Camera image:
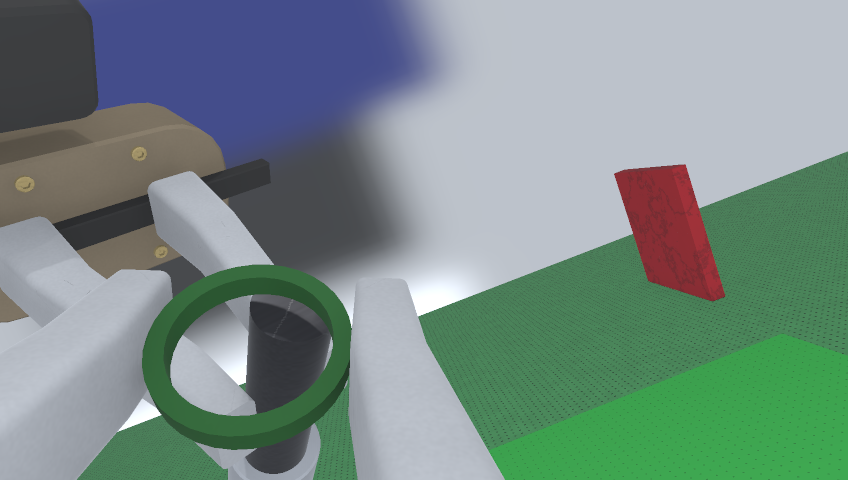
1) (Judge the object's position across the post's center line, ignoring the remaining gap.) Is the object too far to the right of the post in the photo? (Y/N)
N
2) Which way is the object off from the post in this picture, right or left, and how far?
Left, 6.2 mm
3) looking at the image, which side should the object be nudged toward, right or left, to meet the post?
right
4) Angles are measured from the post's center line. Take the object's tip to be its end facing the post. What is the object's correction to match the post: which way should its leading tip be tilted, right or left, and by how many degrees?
Left, 8.4 degrees
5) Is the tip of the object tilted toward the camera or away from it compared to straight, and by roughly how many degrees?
Away from the camera, 1.6°
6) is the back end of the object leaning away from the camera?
no
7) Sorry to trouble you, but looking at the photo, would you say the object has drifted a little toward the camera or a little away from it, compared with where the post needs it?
toward
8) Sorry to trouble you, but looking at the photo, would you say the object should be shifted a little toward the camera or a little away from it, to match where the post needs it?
away
